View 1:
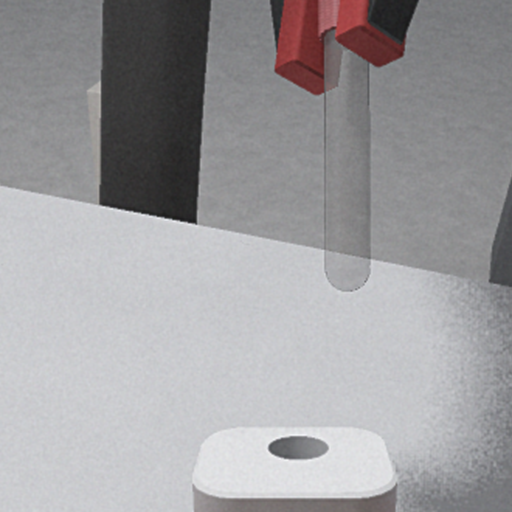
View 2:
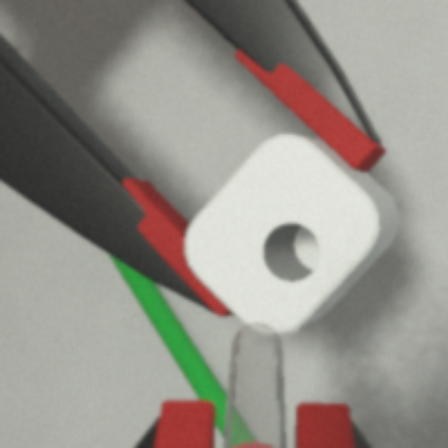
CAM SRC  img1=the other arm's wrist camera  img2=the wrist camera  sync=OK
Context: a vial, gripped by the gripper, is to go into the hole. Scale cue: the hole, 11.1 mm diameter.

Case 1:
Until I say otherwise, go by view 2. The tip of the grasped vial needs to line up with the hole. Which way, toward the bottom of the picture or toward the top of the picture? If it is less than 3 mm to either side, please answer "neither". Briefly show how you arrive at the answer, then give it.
Leading end at (257, 339), hole at (291, 252)
Gap along the axis ≈ 26.8 mm
Pushed straight in, it lands at (293, 320)
Its miss has a component of 68.3 px toward the bottom of the picture
Scale that way ≈ 5.35 px/mm
Offset = 68.3 / 5.35 = 12.8 mm
Answer: up
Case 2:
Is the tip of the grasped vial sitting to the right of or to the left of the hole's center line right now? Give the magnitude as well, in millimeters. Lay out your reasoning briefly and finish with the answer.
Leading end at (257, 339), hole at (291, 252)
Gap along the axis ≈ 26.8 mm
Pushed straight in, it lands at (293, 320)
Its miss has a component of 2.5 px right
Scale that way ≈ 5.19 px/mm
Offset = 2.5 / 5.19 = 0.5 mm
Answer: 0.5 mm right
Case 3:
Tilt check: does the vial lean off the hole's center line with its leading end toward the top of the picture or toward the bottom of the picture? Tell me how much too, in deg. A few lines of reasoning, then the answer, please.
Leading end at (257, 339)
30 mm back along its center line: (255, 419)
If it were straight, that would be at (201, 369)
The difference has a component of 50.2 px toward the bottom of the picture
At about 7.35 px/mm, that's 50.2 / 7.35 = 6.8 mm
Its back end leans asin(6.8 / 30) = 13° that way, so its leading end points toward the top of the picture
Answer: 13° up
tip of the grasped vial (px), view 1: (347, 291)
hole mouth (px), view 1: (298, 447)
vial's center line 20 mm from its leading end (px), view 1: (347, 182)
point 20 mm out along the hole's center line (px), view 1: (298, 340)
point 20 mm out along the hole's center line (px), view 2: (264, 258)
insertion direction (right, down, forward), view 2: [0.25, 0.05, 0.97]
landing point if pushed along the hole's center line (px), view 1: (345, 428)
